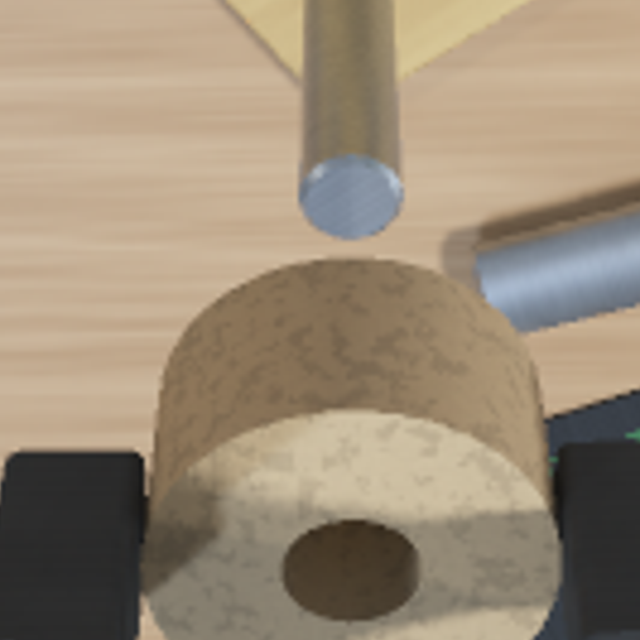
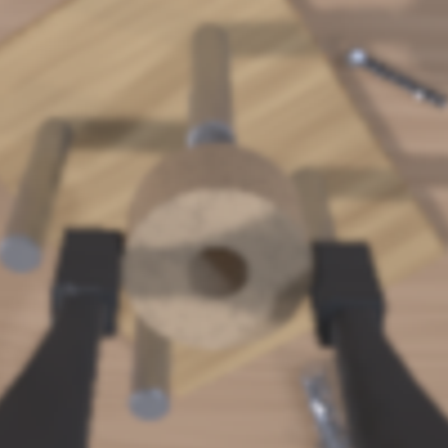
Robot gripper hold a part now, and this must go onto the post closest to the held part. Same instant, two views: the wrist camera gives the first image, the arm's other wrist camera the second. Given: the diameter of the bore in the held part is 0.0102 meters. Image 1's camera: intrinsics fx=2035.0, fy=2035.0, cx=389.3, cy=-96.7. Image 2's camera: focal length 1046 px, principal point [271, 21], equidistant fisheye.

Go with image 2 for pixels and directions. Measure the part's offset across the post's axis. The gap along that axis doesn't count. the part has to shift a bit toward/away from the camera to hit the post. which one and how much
toward, 1.2 mm

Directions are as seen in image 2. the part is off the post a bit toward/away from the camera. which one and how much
away, 1.2 mm

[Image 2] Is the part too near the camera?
No
